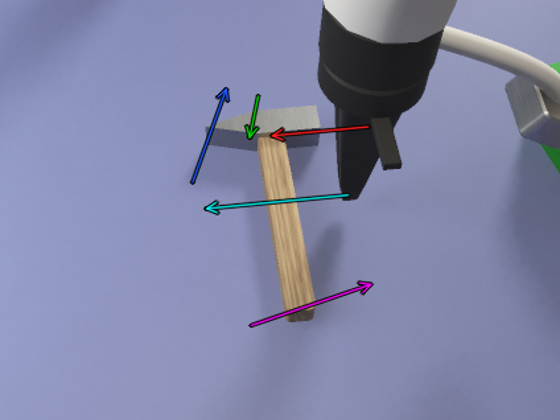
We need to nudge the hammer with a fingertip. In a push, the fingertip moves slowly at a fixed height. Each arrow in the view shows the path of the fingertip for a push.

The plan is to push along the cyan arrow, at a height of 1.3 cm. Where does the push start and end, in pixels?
From (348, 195) to (206, 208)

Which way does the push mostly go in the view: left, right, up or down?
left

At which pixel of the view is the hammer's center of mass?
(273, 138)

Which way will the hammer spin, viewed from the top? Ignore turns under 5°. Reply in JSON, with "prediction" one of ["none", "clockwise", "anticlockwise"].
{"prediction": "clockwise"}
